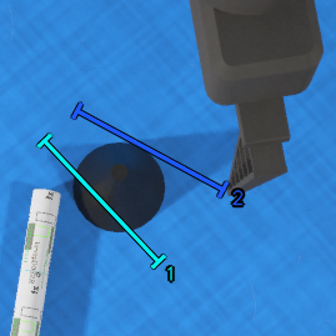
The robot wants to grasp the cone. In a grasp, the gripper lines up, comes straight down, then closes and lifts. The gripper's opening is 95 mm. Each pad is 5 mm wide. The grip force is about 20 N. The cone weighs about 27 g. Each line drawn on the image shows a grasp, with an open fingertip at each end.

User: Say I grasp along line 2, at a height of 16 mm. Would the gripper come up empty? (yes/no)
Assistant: yes
